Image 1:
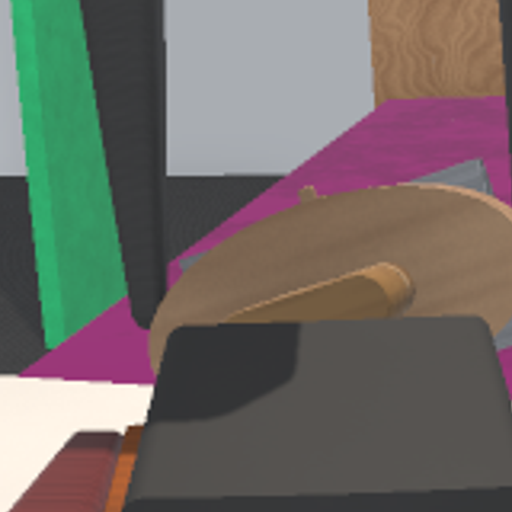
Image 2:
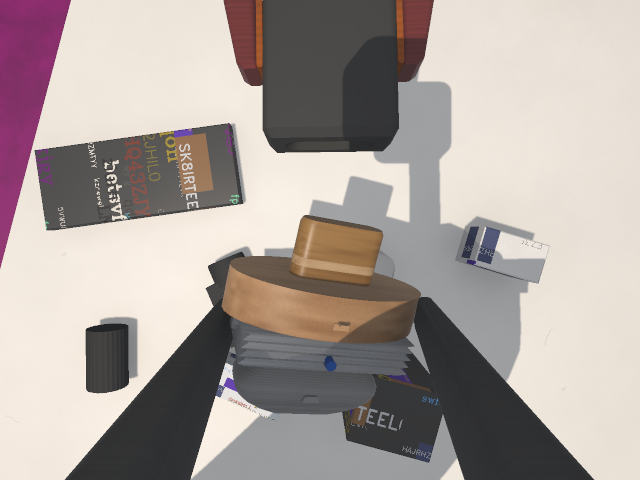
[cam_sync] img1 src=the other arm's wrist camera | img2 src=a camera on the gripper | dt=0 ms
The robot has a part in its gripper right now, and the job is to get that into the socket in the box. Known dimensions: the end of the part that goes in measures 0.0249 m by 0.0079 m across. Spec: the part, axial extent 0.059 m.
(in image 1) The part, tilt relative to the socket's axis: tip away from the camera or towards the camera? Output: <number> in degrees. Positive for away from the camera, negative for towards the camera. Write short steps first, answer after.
Tip at x=302, y=322
50 mm back along its center line: x=380, y=285
If it were straight, that would be at x=305, y=205
The difference has a component of 72.9 px away from the camera
At about 5.73 px/mm, that's 72.9 / 5.73 = 12.7 mm
Its rear end leans asin(12.7 / 50) = 15° that way, so its tip points towards the camera
=> -15
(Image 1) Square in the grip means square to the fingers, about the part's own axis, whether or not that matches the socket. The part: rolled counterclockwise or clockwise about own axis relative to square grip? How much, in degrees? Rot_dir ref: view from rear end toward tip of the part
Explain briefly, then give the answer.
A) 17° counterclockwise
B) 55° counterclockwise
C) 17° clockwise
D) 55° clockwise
Across its tip, its midline runs from x=293, y=295 to x=311, y=350
Square in the fingers, that would run from x=301, y=294 to x=303, y=351
So it's rolled about 17° clockwise
=> C
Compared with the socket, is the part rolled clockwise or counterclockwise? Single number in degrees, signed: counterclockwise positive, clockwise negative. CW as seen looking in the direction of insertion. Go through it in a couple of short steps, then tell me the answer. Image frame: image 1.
Across its tip, its midline runs from x=293, y=295 to x=311, y=350
Matched to the socket, that would run from x=302, y=294 to x=302, y=351
So it's rolled about 19° clockwise
=> -19
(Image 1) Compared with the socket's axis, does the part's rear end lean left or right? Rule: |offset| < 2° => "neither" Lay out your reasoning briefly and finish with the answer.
Tip at x=302, y=322
50 mm back along its center line: x=380, y=285
If it were straight, that would be at x=305, y=205
The difference has a component of 75.7 px right
At about 6.07 px/mm, that's 75.7 / 6.07 = 12.5 mm
Its rear end leans asin(12.5 / 50) = 14° that way, so its tip points left
=> right
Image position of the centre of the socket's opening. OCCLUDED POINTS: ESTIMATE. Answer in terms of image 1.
x=330, y=396
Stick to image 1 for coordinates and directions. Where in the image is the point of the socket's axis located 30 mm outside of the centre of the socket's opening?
x=329, y=300
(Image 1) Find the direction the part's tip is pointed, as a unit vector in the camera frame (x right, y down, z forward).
[-0.31, -0.01, -0.95]
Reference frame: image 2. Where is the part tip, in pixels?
x=343, y=223
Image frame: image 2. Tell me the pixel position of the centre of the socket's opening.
x=330, y=145
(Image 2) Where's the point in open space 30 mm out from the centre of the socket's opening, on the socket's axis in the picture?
x=331, y=251
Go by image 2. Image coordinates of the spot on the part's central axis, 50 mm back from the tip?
x=304, y=381
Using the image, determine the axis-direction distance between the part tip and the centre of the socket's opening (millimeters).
22.3 mm
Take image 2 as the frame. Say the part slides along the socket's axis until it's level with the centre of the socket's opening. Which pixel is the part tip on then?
x=342, y=145
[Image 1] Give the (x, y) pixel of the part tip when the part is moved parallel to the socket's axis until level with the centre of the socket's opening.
x=299, y=397
